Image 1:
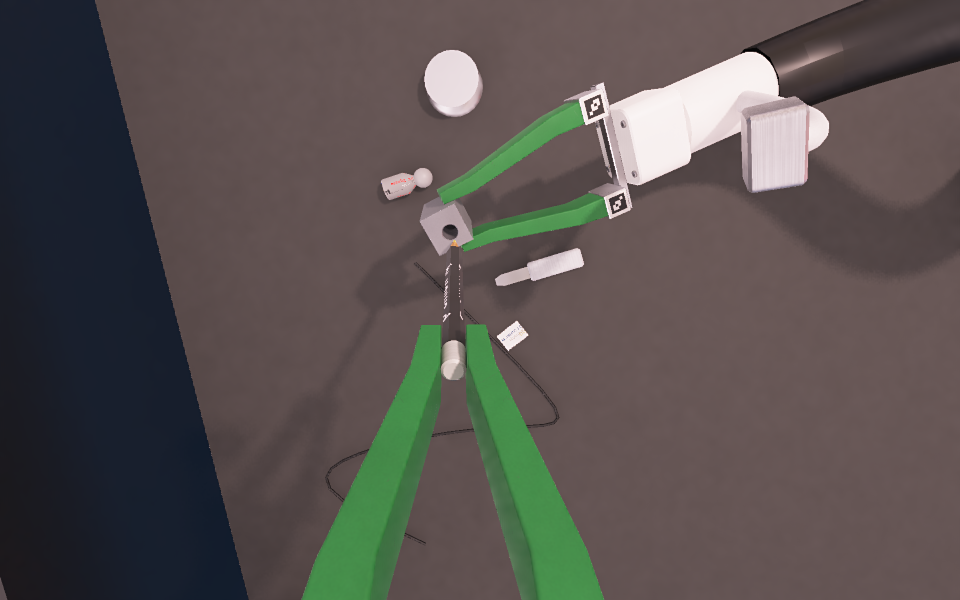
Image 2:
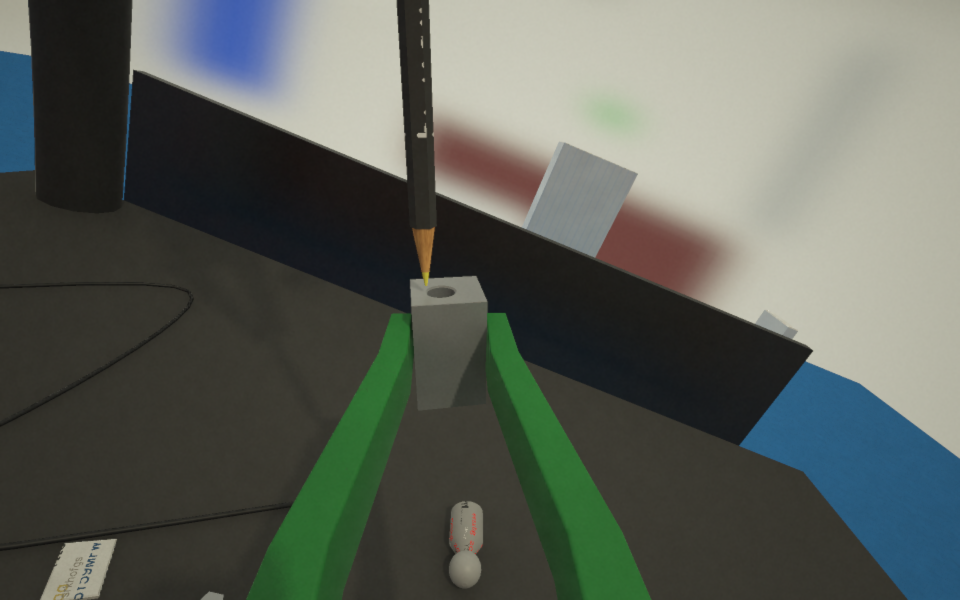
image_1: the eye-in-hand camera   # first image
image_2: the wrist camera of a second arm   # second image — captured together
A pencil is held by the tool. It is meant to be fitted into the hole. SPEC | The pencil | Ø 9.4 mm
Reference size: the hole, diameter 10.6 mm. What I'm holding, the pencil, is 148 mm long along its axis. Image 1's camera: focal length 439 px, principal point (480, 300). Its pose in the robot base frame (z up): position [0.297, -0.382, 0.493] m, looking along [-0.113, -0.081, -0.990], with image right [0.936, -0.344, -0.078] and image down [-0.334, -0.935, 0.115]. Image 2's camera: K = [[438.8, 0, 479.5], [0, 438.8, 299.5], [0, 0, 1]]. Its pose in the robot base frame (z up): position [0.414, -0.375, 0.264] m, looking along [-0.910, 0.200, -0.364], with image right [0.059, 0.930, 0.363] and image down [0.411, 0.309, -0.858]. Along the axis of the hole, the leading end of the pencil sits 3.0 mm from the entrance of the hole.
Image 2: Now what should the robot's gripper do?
Shift the pencil 5.4 mm to the right and 0.6 mm away from the viewer. Then push it straight in.
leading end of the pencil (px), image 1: (454, 240)
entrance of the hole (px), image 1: (450, 232)
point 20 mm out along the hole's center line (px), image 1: (449, 242)
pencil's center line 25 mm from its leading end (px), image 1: (454, 253)
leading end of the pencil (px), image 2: (426, 285)
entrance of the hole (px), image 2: (440, 291)
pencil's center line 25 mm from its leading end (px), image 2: (423, 219)
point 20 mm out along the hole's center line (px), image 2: (439, 240)
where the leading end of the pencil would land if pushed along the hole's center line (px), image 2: (426, 292)
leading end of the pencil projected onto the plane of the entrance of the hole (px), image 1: (454, 239)
